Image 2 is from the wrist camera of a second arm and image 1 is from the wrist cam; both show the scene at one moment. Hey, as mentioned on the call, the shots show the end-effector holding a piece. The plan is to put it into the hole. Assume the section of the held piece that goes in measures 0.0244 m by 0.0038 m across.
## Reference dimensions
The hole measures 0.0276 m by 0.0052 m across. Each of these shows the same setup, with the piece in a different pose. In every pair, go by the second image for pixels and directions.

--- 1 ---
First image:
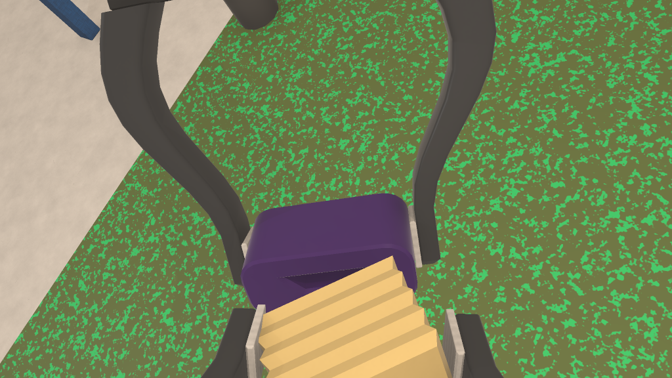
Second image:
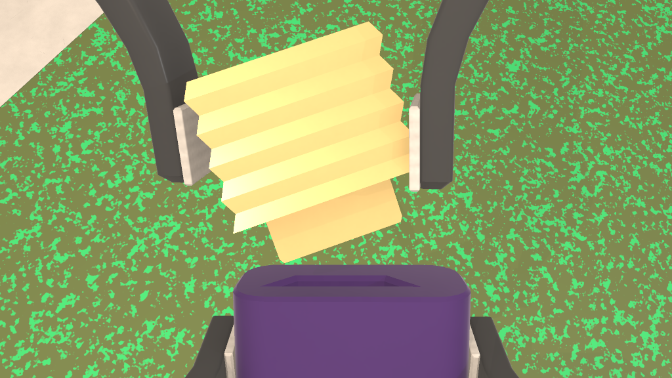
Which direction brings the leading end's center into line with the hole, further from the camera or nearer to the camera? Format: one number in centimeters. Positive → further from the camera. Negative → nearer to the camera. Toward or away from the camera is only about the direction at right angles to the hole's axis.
0.6
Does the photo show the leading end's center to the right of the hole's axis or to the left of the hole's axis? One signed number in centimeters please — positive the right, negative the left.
0.0
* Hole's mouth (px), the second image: (340, 280)
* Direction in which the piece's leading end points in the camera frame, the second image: [0.32, 0.94, 0.13]

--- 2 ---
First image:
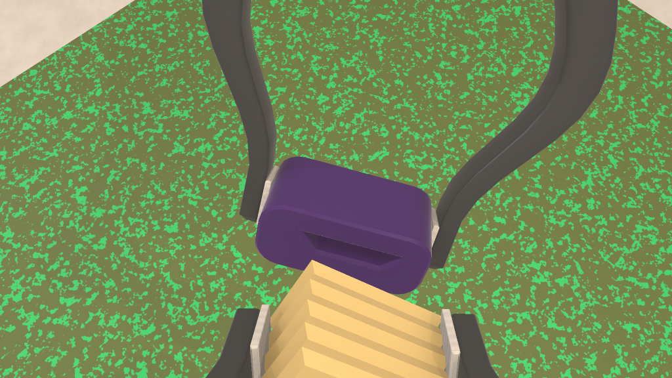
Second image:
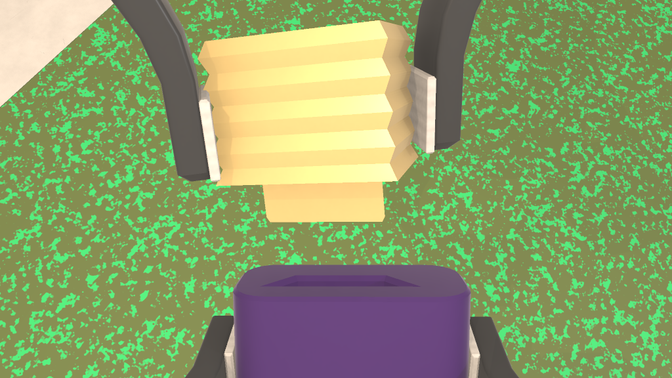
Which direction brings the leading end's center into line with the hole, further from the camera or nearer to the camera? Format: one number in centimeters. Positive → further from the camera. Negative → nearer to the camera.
0.2
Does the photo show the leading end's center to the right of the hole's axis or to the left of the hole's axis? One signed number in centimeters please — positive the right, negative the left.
-0.3
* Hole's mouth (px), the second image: (340, 280)
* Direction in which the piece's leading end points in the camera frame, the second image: [0.09, 0.97, 0.21]

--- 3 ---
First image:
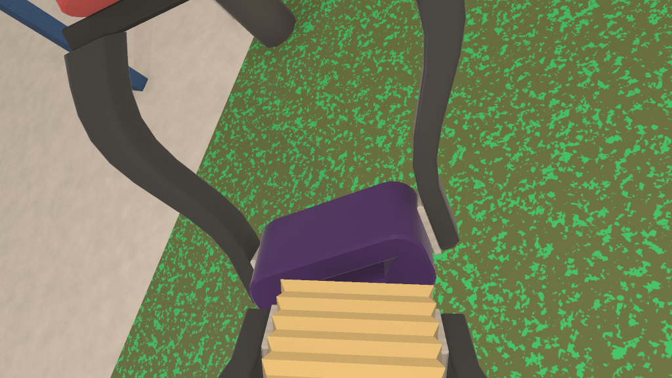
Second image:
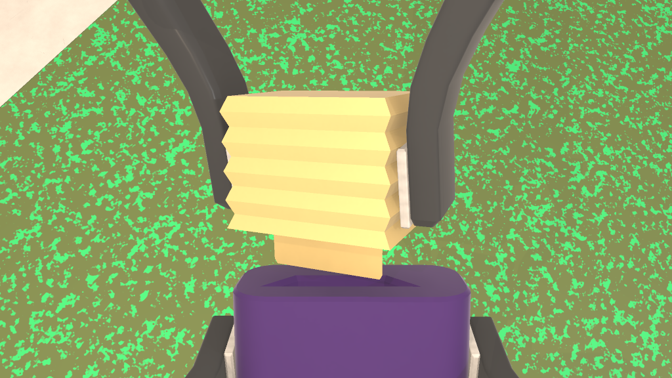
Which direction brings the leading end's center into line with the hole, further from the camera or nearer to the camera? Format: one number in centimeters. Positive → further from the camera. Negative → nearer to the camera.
-0.1
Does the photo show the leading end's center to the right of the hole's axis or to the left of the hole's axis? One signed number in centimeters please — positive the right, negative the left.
-0.2
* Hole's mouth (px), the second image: (340, 280)
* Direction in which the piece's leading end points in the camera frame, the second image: [0.02, 0.97, 0.22]

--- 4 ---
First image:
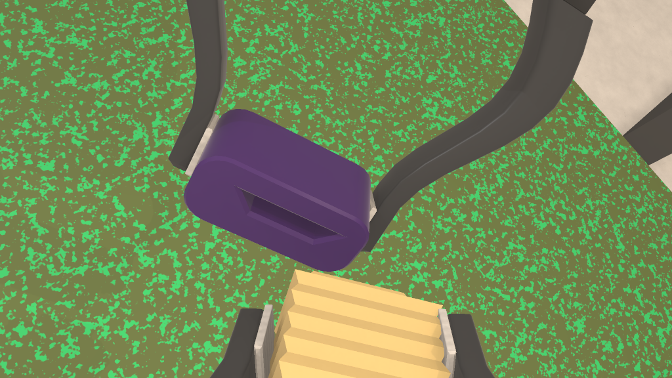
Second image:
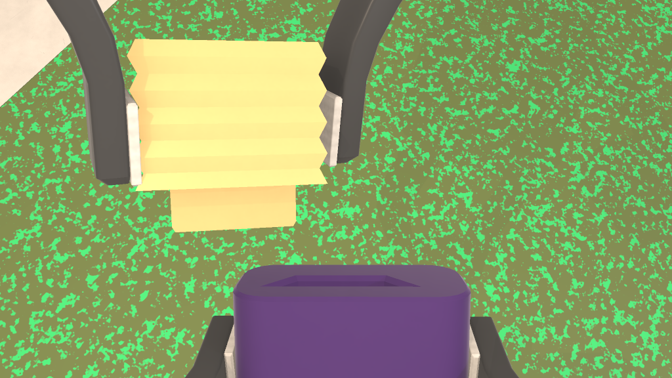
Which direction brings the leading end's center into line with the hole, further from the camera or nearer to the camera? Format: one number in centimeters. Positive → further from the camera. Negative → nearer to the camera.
-0.3
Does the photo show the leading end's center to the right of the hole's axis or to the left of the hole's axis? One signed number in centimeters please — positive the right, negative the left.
-2.1
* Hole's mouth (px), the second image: (340, 280)
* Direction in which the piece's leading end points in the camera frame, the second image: [0.01, 0.99, 0.15]

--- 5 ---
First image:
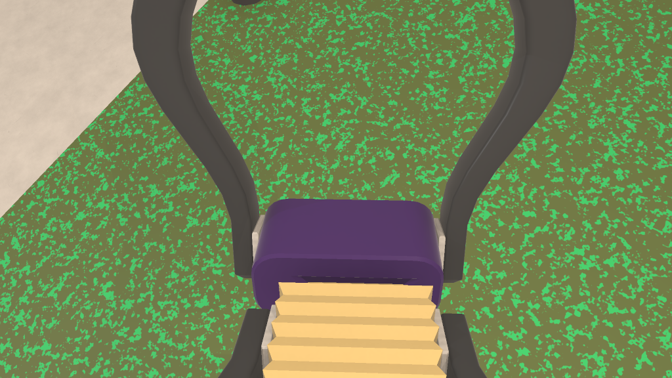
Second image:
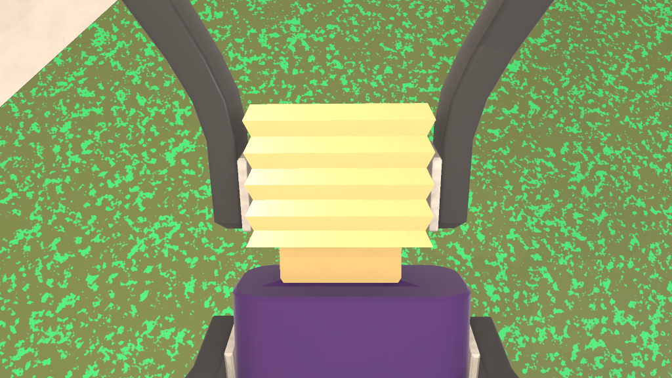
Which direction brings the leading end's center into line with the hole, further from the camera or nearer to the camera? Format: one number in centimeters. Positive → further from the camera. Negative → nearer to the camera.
0.0
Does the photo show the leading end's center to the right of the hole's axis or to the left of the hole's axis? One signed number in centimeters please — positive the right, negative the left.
0.0
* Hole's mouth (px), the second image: (340, 280)
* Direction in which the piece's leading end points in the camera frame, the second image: [0.01, 0.99, 0.15]

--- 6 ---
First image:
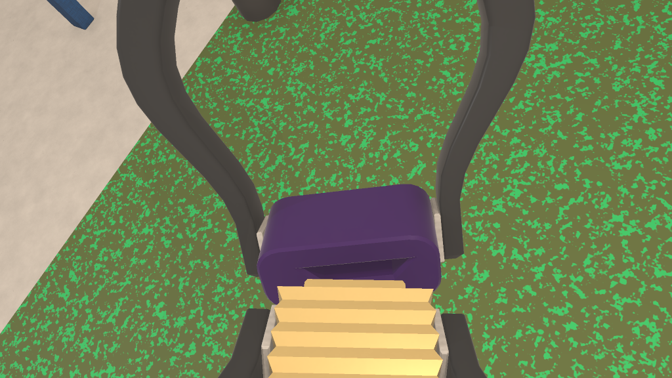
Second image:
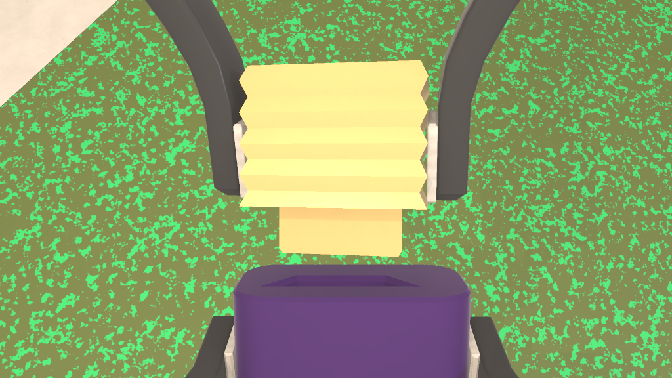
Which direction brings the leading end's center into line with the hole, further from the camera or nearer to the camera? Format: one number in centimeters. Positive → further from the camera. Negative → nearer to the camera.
0.2
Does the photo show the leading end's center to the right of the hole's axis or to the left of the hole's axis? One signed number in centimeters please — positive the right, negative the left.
0.0
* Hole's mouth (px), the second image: (340, 280)
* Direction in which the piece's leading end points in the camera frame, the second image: [0.00, 1.00, 0.03]
